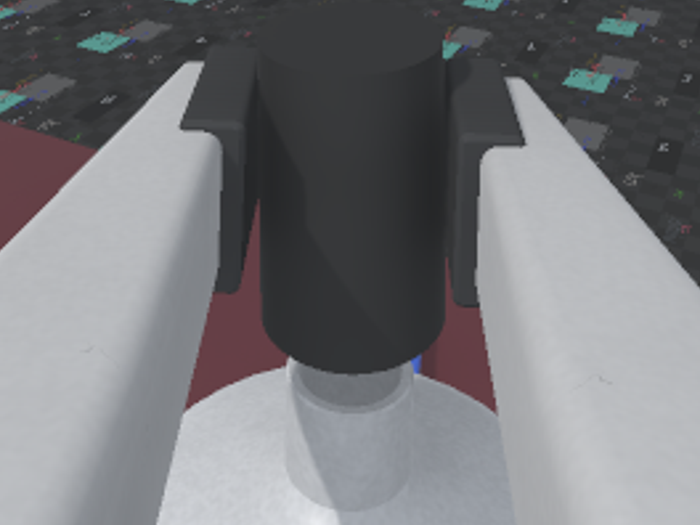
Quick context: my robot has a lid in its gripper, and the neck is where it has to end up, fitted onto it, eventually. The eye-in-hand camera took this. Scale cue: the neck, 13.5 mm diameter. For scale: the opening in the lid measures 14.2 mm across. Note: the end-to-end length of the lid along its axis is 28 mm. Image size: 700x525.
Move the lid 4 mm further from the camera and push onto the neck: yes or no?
No. Tilt the lid's rear end 2° to the right, pivoting on its leading end. Then make that move, and push it straight on.
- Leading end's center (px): [353, 309]
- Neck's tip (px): [350, 367]
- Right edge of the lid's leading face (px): [445, 310]
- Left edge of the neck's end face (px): [286, 364]
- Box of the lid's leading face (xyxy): [261, 253, 445, 376]
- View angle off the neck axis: 54°

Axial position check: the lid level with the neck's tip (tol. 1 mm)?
No
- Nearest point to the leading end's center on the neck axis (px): [352, 285]
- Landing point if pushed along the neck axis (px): [351, 394]
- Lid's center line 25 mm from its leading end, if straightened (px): [359, 67]
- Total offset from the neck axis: 4 mm
